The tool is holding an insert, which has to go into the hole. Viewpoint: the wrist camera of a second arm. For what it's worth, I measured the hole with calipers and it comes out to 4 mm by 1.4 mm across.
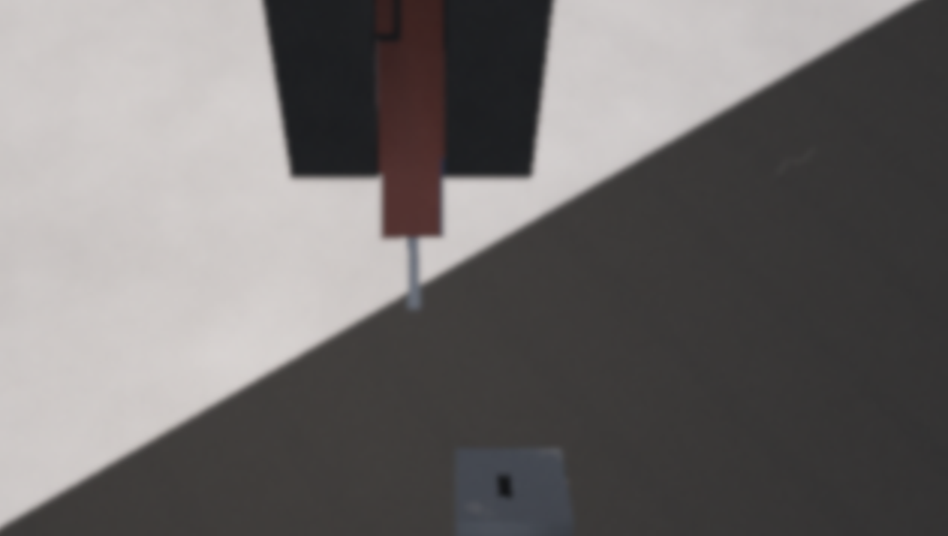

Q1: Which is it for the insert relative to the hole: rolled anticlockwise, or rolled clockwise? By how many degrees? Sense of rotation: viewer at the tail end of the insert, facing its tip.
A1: Unclear from this view: somewhere between 11 degrees clockwise and 23 degrees anticlockwise. I'd look again from closer, or from another side.
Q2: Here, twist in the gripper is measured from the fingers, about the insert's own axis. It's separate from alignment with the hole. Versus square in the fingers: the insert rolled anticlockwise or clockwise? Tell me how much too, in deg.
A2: Unclear from this view: somewhere between 28 degrees clockwise and 6 degrees anticlockwise. I'd look again from closer, or from another side.
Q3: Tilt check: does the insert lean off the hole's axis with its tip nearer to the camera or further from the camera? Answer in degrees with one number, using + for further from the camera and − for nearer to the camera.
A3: -7
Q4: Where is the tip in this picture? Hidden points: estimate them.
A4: (414, 302)
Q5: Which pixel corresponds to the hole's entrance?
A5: (504, 485)
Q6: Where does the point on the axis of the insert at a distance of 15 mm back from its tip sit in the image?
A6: (412, 142)
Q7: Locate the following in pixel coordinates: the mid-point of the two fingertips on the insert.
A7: (412, 150)
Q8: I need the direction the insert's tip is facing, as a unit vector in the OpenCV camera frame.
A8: [0.00, 0.92, 0.39]
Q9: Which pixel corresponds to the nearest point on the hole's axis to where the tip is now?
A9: (510, 311)
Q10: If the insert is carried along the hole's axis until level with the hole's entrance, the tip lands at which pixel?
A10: (416, 475)
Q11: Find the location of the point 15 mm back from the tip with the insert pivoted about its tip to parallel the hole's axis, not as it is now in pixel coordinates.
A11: (411, 147)
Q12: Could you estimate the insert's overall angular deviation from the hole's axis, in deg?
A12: 7 degrees
